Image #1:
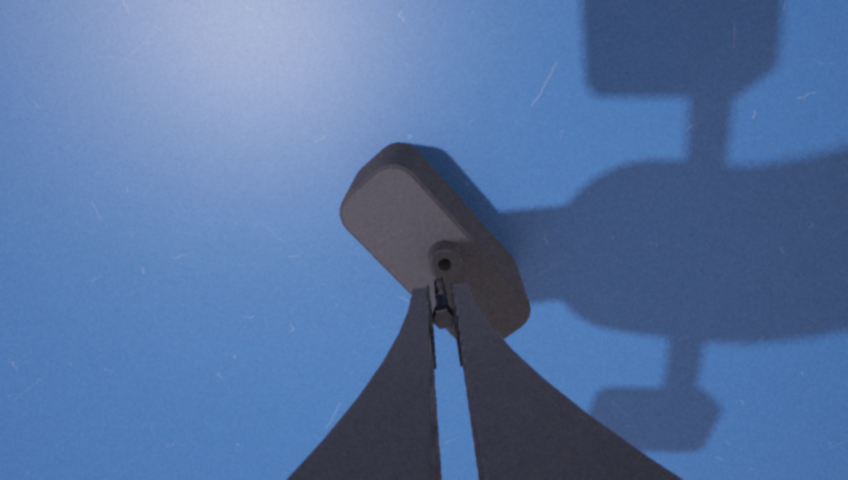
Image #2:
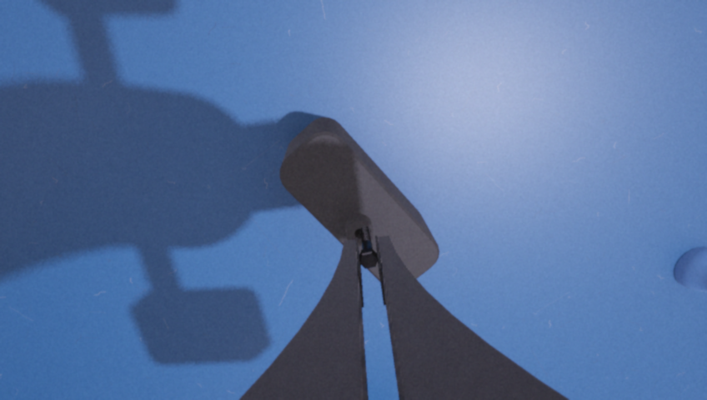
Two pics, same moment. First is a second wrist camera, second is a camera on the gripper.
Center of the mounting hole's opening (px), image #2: (360, 233)
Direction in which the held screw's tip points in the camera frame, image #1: [-0.02, -0.37, 0.93]
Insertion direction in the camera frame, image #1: [0.02, -0.39, 0.92]

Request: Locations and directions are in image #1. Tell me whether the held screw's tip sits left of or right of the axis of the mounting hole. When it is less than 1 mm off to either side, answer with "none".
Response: Left

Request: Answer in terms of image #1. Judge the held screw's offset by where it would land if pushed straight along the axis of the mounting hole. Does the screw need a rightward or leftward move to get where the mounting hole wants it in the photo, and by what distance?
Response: Rightward, 1.9 mm
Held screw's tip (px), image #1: (439, 281)

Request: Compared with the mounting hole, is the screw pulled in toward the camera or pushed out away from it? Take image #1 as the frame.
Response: Pushed out
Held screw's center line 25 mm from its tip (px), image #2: (368, 260)
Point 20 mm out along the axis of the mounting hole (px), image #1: (445, 292)
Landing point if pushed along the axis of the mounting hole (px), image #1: (439, 275)
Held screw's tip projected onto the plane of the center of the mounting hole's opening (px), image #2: (364, 224)
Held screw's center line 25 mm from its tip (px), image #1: (443, 319)
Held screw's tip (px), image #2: (365, 229)

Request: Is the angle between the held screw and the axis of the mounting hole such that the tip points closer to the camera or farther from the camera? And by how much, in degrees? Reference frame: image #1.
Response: Farther, 1 degree
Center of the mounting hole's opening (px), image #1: (444, 264)
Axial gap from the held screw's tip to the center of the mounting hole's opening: 0.0050 m
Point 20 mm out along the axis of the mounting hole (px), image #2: (364, 256)

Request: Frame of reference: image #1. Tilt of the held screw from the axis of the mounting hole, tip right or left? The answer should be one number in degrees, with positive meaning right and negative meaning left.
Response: -2
